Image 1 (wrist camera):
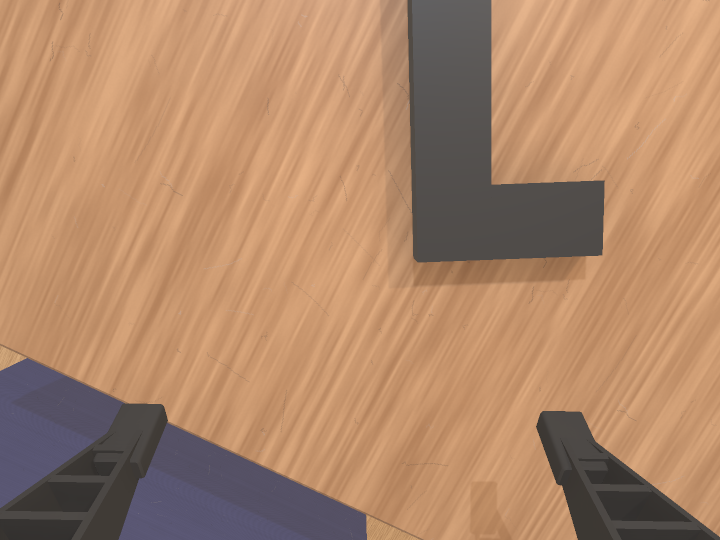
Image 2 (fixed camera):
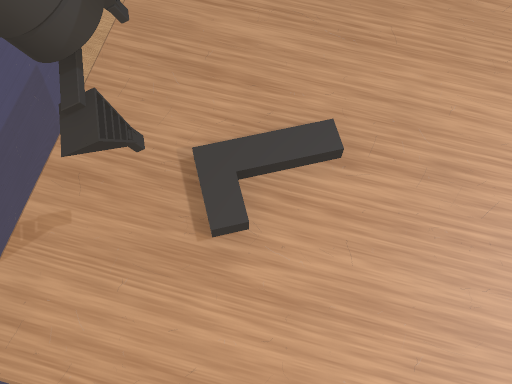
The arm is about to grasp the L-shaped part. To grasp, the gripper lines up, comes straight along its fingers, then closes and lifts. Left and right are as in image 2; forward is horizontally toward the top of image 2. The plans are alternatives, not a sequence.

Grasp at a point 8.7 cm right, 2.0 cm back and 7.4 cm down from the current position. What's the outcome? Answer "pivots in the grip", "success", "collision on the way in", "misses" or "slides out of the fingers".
success

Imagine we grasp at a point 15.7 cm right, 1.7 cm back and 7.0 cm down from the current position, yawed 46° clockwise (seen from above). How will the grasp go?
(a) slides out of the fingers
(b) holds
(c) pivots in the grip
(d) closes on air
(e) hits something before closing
a

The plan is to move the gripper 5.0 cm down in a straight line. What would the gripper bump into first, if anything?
Nothing

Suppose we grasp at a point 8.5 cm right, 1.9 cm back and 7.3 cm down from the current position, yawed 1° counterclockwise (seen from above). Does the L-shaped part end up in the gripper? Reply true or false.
true

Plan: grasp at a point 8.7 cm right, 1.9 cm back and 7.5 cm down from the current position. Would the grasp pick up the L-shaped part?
Yes.

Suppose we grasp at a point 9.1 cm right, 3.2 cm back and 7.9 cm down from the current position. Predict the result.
It's held firmly, and lifts cleanly.

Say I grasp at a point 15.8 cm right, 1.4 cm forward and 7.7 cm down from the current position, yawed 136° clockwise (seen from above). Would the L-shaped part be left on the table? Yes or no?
Yes

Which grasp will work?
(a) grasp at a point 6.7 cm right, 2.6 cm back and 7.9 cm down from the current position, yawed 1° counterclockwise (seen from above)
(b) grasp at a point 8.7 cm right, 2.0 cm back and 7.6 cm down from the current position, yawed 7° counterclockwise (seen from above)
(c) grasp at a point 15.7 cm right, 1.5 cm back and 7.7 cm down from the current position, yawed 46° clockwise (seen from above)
(b)

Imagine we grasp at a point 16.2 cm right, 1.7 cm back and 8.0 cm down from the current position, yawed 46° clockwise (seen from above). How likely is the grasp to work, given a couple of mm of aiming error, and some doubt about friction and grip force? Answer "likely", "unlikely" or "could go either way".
unlikely

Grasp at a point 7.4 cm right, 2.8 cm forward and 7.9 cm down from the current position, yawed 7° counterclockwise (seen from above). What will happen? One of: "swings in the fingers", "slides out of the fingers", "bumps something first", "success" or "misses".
bumps something first

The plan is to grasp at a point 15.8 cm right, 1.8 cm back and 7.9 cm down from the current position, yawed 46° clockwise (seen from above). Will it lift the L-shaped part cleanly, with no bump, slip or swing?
No

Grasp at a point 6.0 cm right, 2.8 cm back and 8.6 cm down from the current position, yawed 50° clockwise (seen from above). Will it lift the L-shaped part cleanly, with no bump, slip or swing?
No.
